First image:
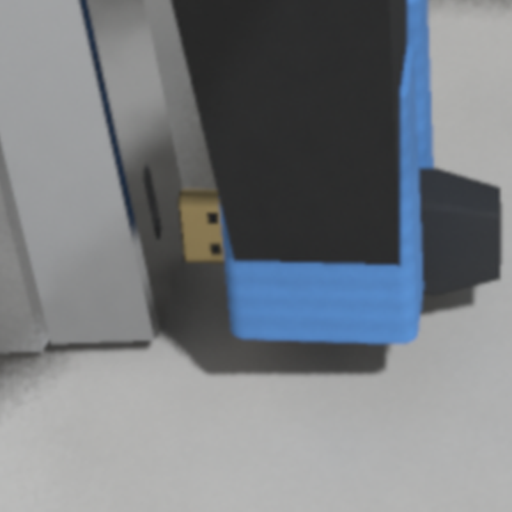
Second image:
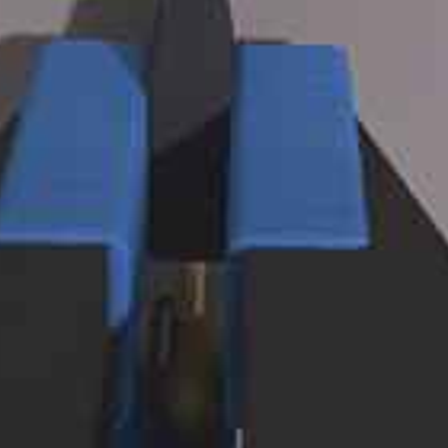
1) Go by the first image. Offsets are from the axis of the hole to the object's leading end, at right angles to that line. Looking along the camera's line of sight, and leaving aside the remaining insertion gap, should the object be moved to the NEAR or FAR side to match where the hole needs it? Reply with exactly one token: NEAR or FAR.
FAR
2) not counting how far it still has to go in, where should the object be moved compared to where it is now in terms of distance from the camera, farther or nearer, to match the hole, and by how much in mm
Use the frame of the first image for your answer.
farther, 1 mm
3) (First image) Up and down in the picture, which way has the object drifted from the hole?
Down
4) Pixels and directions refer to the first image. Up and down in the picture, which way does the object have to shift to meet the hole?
Up
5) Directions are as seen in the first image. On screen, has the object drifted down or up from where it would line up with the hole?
Down
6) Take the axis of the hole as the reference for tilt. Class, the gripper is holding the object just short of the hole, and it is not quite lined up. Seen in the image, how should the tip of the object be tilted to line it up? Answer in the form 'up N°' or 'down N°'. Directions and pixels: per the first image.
down 4°
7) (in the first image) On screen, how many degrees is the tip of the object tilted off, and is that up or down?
4°, up
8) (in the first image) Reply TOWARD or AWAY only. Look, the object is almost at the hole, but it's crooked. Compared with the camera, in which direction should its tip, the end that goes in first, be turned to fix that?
AWAY
